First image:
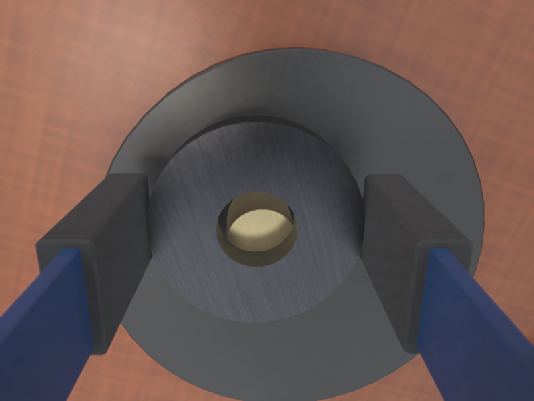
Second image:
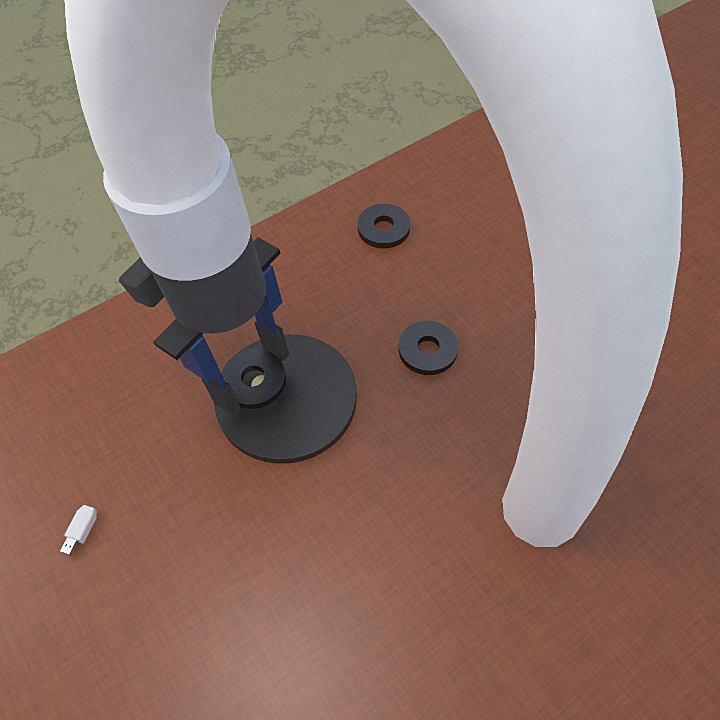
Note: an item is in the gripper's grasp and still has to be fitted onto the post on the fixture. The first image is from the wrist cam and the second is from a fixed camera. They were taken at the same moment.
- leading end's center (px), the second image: (254, 380)
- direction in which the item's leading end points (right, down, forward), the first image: [-0.04, -0.36, 0.93]
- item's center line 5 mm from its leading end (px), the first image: (256, 224)
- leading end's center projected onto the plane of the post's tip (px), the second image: (254, 381)
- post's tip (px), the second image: (262, 384)
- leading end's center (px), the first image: (256, 217)
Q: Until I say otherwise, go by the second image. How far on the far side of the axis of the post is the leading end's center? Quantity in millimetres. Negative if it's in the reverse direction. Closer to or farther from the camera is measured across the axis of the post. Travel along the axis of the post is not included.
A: 5
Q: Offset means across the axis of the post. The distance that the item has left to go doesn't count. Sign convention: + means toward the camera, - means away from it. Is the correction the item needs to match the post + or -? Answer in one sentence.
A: The correction is +.
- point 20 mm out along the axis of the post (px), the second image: (259, 372)
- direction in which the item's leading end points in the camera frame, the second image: [0.03, 0.51, 0.86]
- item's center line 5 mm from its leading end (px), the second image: (253, 377)
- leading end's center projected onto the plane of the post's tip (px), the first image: (256, 216)
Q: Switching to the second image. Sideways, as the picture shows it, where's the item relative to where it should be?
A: Too far left
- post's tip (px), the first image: (261, 242)
